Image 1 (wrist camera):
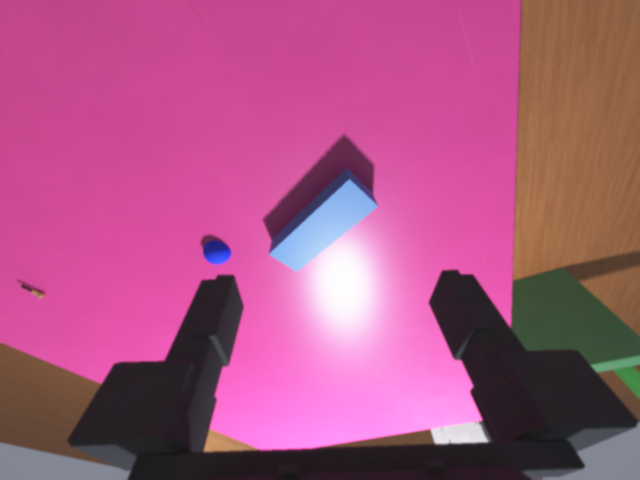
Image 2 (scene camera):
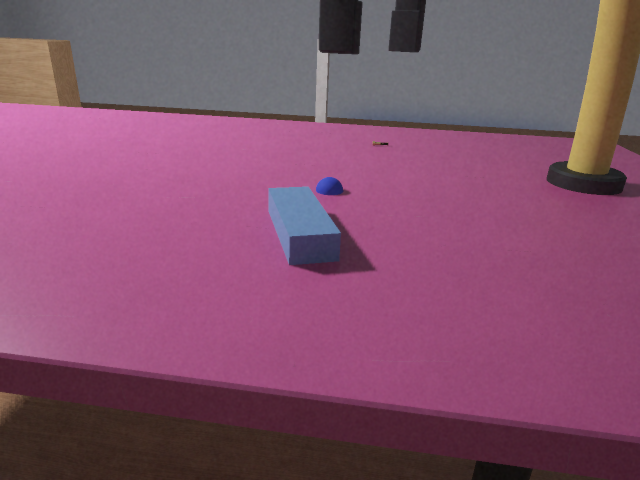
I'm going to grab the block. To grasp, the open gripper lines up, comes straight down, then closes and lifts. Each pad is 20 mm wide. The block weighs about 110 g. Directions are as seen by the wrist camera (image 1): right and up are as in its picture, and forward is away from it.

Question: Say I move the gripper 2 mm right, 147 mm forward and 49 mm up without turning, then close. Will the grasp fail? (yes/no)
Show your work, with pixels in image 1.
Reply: Open fingertips: (287, 216) and (372, 214)
Their height above the table: 13 mm
Way in: clear.
The fingers overlap it by 12 mm from their tips.
Width at the pads: 67 mm
Once gripped, the pads press on it about 10° from head-on.
Weight: about 110 g
Center of mass: (319, 225), 17 mm horizontally from the middle of where it's gripped
The pads can hold that.
Answer: no

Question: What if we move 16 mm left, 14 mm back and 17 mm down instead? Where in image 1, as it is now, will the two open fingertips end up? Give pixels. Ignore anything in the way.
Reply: (190, 340) and (411, 334)

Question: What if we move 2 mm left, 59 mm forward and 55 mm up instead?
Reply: (263, 195) and (392, 193)

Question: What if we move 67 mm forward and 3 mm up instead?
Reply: (269, 268) and (392, 266)

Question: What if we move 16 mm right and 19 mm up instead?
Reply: (275, 250) and (468, 246)
